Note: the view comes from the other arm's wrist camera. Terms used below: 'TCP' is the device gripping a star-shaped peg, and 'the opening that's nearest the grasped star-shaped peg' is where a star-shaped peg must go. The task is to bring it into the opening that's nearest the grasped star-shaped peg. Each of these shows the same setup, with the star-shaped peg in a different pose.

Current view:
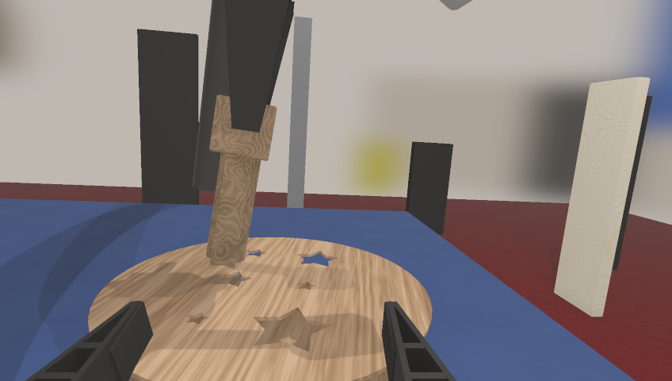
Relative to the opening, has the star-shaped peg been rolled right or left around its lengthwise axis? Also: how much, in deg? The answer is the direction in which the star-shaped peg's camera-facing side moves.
15° right
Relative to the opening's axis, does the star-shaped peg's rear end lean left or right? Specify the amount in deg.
8° right
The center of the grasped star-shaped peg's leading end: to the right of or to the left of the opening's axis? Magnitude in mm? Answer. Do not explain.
5 mm left
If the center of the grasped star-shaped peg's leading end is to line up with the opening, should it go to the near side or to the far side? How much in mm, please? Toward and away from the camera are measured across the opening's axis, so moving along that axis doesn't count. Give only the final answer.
1 mm to the far side
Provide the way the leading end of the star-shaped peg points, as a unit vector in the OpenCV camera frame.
[-0.20, 0.96, 0.18]

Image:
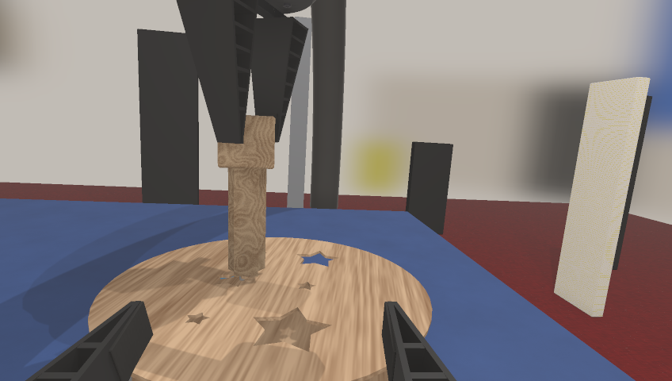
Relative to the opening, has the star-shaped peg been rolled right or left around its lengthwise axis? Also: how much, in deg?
16° right
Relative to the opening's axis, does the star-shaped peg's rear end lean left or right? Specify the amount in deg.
1° left
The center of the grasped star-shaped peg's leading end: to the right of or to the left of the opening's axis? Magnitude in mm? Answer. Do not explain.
9 mm right
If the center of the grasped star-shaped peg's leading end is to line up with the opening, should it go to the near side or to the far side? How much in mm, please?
4 mm to the near side
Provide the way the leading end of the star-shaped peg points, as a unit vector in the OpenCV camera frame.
[-0.05, 0.99, 0.16]

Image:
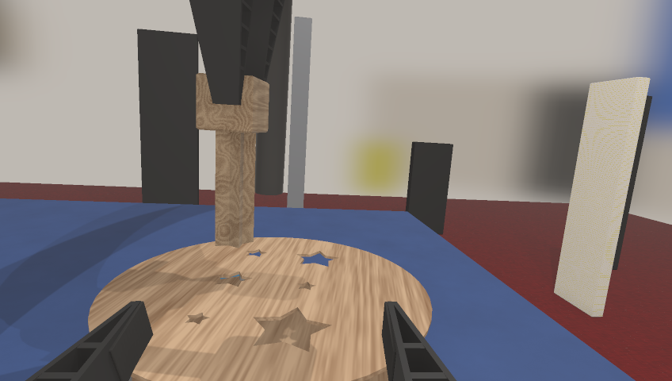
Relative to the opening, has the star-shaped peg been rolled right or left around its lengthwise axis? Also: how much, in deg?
0°
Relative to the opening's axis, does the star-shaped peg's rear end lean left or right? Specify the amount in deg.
0°
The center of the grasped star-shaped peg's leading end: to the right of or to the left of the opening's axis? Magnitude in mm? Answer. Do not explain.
0 mm
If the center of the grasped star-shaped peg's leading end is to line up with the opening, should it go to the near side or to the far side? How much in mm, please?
0 mm
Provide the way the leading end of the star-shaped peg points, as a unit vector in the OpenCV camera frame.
[-0.06, 0.98, 0.17]

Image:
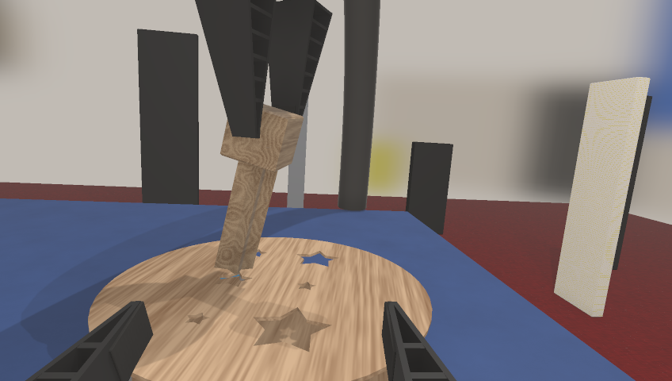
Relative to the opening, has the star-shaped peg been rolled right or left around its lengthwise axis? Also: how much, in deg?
4° left
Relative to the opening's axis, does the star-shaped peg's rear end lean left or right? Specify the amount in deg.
11° right
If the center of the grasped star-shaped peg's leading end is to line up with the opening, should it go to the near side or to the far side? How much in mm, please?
4 mm to the far side
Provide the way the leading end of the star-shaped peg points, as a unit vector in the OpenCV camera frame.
[-0.28, 0.93, 0.25]
